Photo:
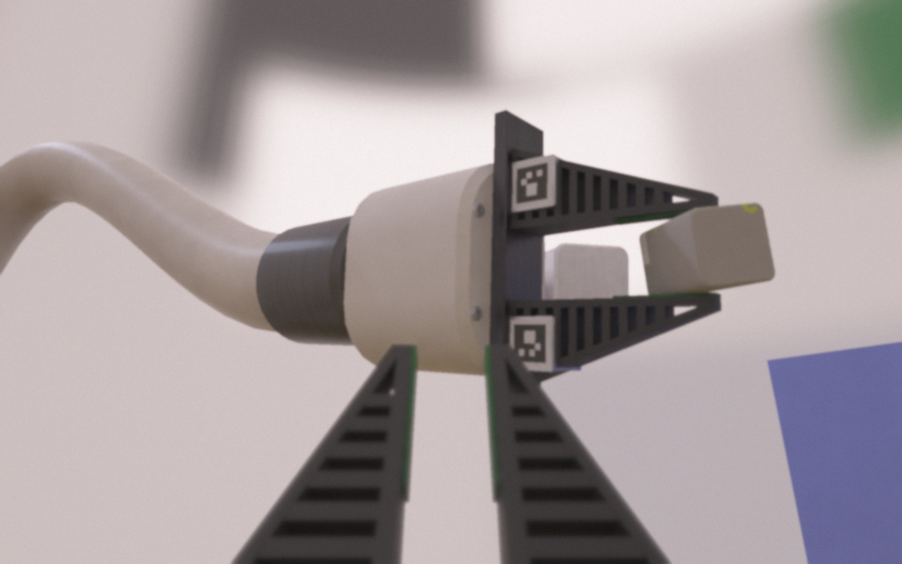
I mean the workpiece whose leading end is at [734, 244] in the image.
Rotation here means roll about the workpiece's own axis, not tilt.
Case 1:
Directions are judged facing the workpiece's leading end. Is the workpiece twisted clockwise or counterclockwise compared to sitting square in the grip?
counterclockwise
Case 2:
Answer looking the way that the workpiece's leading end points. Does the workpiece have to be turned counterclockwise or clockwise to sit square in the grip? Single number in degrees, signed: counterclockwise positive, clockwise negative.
9
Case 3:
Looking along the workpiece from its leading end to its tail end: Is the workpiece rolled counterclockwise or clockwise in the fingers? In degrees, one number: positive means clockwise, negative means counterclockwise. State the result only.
-9
